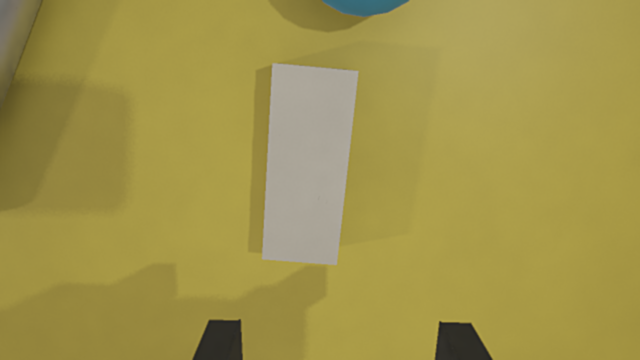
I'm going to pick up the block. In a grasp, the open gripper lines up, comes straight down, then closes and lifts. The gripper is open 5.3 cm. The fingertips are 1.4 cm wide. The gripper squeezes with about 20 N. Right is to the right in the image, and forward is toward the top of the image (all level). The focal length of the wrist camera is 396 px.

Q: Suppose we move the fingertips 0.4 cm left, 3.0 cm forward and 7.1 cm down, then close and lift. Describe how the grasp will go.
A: It's held firmly, and lifts cleanly.

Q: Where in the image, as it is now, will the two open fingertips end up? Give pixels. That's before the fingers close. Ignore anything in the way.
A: (260, 166) and (385, 168)

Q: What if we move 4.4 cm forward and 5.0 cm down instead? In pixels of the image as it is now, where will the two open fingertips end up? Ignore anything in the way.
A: (260, 144) and (407, 146)

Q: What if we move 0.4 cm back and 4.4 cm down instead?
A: (263, 273) and (402, 274)

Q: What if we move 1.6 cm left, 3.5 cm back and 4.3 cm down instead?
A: (227, 341) and (358, 342)

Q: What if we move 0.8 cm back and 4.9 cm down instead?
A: (265, 275) and (399, 277)

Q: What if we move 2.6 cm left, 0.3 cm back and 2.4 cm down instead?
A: (176, 298) and (335, 300)
